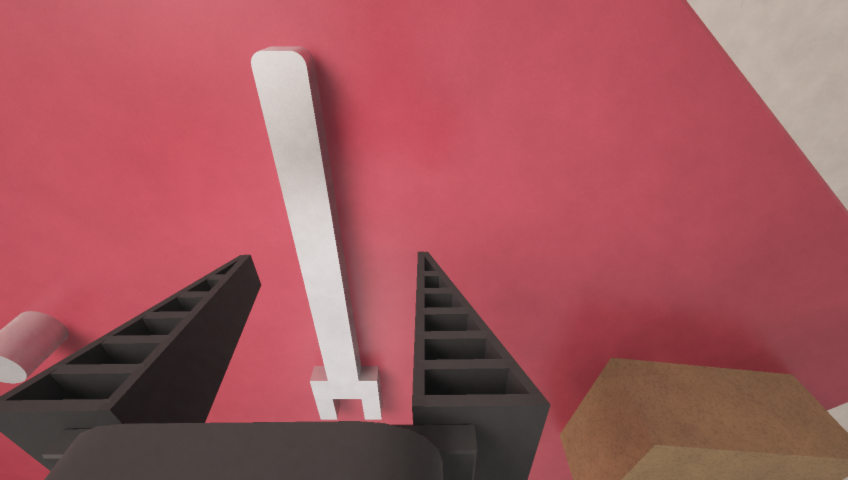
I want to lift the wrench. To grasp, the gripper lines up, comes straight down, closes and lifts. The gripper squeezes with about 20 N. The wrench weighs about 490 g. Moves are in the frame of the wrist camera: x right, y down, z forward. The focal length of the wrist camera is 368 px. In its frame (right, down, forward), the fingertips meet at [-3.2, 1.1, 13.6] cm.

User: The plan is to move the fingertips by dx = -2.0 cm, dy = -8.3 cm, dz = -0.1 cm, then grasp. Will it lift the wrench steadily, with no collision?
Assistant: No.

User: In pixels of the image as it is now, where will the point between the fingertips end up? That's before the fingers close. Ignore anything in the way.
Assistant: [282, 41]

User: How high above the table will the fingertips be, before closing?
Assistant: 0.4 cm

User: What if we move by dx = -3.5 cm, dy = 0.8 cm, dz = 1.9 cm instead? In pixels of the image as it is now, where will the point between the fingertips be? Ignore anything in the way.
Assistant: [264, 285]

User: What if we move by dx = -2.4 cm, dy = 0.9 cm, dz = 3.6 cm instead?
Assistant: [304, 281]

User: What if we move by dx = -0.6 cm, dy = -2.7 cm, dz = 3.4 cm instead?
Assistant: [341, 205]

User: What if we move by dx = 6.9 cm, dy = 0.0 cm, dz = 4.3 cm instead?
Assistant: [499, 261]

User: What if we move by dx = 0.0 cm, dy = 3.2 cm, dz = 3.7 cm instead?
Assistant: [355, 331]

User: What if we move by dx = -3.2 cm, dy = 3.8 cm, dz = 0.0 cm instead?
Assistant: [249, 371]

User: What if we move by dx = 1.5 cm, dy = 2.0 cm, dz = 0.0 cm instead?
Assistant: [376, 323]

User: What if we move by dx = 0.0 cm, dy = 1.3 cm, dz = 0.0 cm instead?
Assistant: [337, 303]
